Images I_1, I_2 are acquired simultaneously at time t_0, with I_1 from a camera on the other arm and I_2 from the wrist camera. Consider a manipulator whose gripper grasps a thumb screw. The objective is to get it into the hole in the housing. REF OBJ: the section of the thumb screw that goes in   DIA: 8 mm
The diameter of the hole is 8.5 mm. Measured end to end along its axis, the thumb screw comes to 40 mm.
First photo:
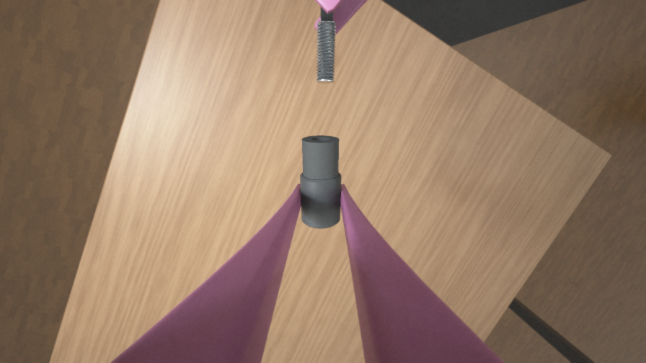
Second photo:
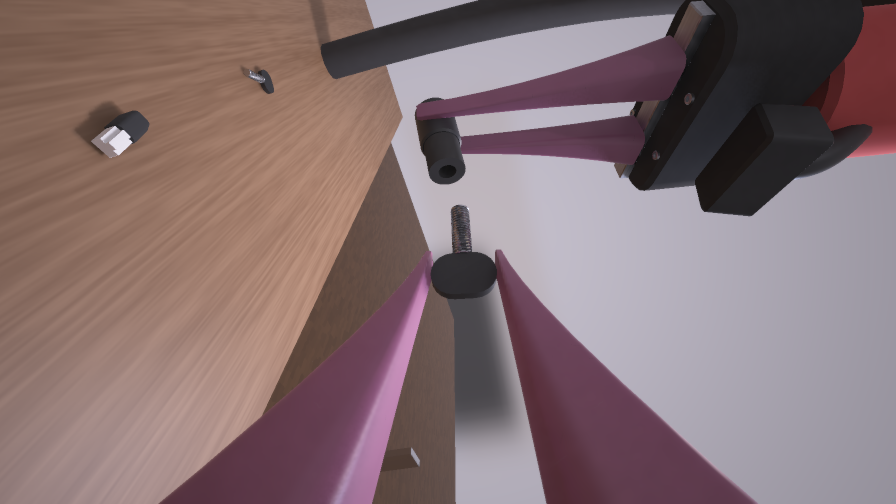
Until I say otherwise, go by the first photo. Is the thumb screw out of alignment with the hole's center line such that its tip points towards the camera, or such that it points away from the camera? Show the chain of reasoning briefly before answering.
If it were straight, the thumb screw would be seen about 91° from end-on
It's seen about 99° from end-on
Its rear end leans 99 - 91 = 8° away from the camera, so its tip points towards the camera
So: towards
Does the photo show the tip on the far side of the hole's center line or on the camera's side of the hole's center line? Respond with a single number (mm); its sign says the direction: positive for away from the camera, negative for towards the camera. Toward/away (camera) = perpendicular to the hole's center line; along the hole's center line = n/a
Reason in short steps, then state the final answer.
The first photo: tip at [325, 82], hole at [320, 138]
The second photo: tip at [459, 209], hole at [447, 171]
Let g be the gap along the axis, d the offset away from the first photo's camera, and s the offset to the right in the first photo
s ≈ 2.3 mm
In the first photo it looks 24.4 mm out along the axis: 0.98 g + 0.2 d = 24.4
In the second photo it looks 1.4 mm across the axis (right is positive): -1.0 d + 0.09 s = 1.4
Solving: g = 25.1 mm, d = -1.2 mm
So: -1.2
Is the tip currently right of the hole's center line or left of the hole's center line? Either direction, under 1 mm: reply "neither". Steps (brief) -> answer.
Tip at [325, 82], hole at [320, 138]
Gap along the axis ≈ 25.1 mm
Pushed straight in, it lands at [325, 139]
Its miss has a component of 4.9 px right
Scale that way ≈ 2.12 px/mm
Offset = 4.9 / 2.12 = 2.3 mm
So: right
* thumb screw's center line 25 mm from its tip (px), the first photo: [326, 18]
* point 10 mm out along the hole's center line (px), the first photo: [320, 117]
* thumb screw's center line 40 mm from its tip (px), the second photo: [465, 295]
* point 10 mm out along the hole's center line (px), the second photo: [451, 187]
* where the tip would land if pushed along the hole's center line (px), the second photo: [449, 167]
